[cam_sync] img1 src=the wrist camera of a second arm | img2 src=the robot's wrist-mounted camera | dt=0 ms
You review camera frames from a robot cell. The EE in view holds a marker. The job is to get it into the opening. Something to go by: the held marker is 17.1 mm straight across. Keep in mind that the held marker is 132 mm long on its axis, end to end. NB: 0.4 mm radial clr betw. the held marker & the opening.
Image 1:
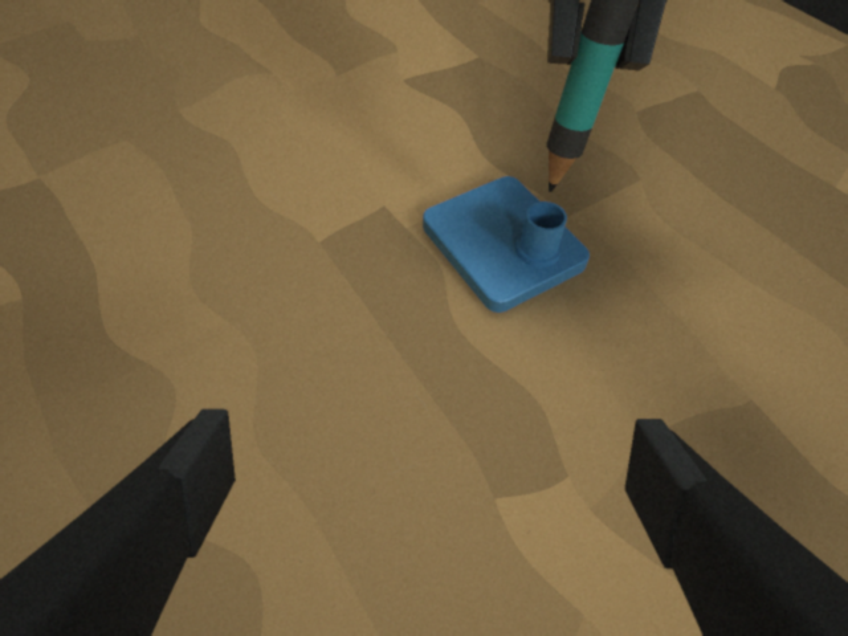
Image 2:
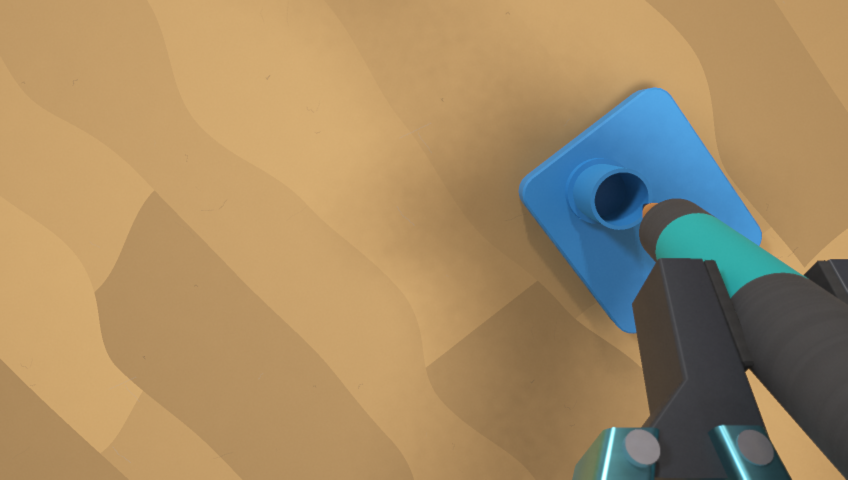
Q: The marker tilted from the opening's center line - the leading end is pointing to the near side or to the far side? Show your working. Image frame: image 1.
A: If it were straight, the marker would be seen about 48° from end-on
It's seen about 56° from end-on
Its rear end leans 56 - 48 = 8° to the far side, so its leading end points to the near side
Answer: near side

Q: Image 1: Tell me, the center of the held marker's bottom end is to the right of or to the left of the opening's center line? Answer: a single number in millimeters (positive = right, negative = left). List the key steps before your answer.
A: Leading end at [550, 191], opening at [546, 215]
Gap along the axis ≈ 16.5 mm
Pushed straight in, it lands at [544, 215]
Its miss has a component of 2.6 px left
Scale that way ≈ 1.99 px/mm
Offset = 2.6 / 1.99 = 1.3 mm
Answer: -1.3

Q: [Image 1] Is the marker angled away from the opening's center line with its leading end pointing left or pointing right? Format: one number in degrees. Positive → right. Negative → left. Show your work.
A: Leading end at [550, 191]
50 mm back along its center line: [582, 94]
If it were straight, that would be at [572, 101]
The difference has a component of 8.1 px right
At about 2.42 px/mm, that's 8.1 / 2.42 = 3.3 mm
Its rear end leans asin(3.3 / 50) = 4° that way, so its leading end points left
Answer: -4

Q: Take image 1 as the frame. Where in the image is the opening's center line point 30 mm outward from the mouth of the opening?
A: [558, 169]

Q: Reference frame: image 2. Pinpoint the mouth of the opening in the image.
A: [621, 199]

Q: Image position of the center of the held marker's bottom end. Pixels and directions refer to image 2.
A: [645, 206]

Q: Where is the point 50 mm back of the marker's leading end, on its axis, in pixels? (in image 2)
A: [714, 266]

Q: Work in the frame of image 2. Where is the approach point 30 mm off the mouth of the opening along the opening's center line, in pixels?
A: [659, 213]

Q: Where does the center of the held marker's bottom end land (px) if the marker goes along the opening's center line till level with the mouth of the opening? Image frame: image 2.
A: [625, 199]
